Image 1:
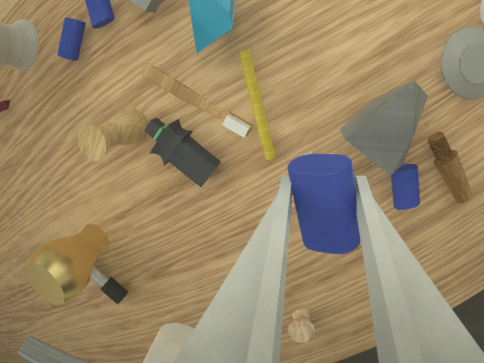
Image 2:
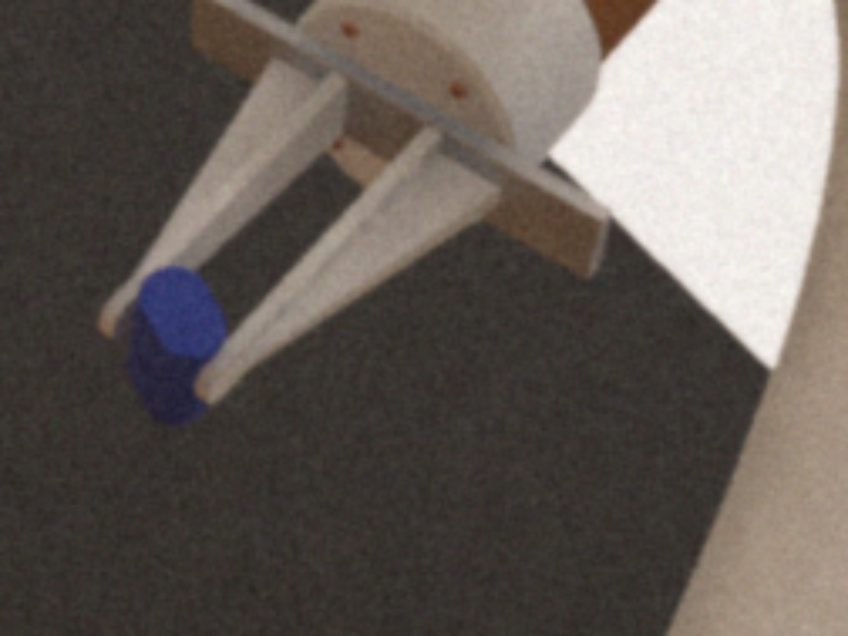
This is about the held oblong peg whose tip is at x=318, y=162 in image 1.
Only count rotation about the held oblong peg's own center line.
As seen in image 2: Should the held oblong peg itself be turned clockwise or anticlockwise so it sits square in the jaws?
Anticlockwise

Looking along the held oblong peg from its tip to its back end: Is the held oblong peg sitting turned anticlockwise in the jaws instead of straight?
No
